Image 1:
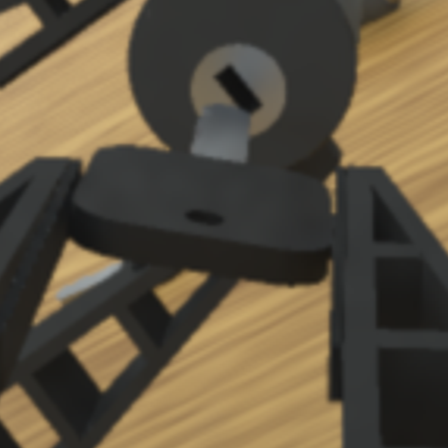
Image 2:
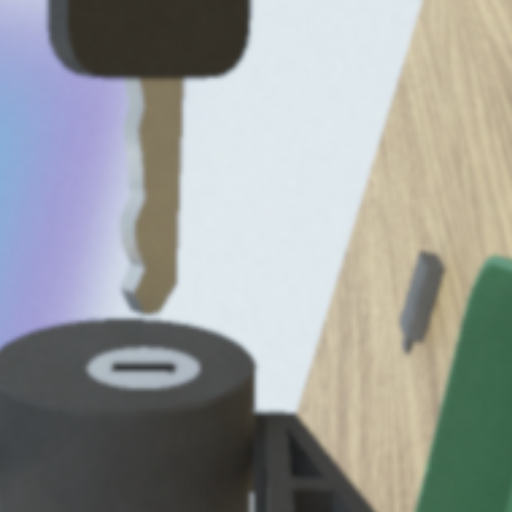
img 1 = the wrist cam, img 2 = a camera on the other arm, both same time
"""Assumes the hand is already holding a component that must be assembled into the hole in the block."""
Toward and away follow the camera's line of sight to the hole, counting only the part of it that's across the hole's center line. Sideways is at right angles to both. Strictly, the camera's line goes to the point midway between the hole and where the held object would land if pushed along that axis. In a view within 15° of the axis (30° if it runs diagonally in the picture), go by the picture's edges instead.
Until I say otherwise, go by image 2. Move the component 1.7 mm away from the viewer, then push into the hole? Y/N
No. Swing the component's tail end 4 degrees toward the viewer, pivoting on its tip. Turn it 42 degrees clockwise, as seen from its tail end. Then make that move, and push it straight in.
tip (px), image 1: (223, 114)
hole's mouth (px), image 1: (238, 90)
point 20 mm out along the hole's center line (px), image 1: (222, 133)
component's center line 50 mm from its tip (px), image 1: (200, 242)
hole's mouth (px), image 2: (143, 367)
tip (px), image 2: (145, 312)
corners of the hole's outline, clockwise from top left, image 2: (112, 362), (176, 363), (175, 373), (110, 372)
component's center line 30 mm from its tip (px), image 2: (153, 50)
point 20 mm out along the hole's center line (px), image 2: (146, 202)
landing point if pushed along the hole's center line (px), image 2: (144, 373)
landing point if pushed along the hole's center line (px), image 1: (229, 99)
